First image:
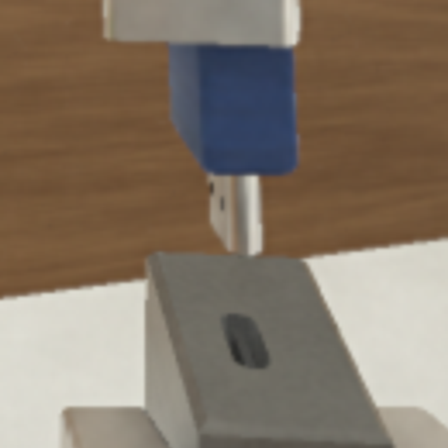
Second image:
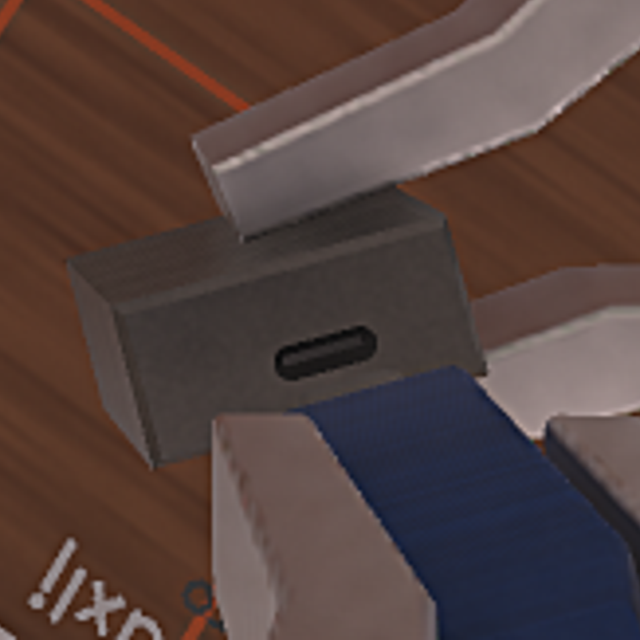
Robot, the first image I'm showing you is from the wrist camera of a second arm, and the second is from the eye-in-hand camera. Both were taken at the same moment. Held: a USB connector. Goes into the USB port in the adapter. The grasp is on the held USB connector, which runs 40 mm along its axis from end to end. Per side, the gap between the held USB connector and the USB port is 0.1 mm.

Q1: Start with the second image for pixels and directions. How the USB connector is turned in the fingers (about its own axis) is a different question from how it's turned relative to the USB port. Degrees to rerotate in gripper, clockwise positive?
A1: +16.0°
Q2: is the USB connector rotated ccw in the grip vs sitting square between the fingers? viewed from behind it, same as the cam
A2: yes
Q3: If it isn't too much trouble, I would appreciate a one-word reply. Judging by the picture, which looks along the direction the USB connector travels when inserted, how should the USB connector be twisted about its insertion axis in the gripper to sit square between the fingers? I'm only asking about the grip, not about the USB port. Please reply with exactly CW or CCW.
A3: CW
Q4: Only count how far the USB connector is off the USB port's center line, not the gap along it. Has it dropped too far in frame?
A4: Yes
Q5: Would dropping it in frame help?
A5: No
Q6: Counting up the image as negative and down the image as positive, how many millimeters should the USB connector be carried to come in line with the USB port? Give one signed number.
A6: -1 mm
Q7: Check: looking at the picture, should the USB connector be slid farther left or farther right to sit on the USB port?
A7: Farther right
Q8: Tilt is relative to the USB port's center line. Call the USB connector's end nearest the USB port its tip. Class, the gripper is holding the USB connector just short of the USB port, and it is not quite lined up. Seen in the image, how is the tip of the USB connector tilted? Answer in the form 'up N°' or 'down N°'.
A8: up 3.9°
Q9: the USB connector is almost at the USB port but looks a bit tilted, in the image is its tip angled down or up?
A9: its tip is angled up.
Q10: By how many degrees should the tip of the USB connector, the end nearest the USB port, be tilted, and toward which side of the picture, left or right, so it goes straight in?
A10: 4.9° to the left
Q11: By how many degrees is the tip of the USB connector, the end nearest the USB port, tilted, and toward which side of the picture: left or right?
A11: 4.9° to the right
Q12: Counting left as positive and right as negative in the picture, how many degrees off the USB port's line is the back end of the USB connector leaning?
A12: 4.9°
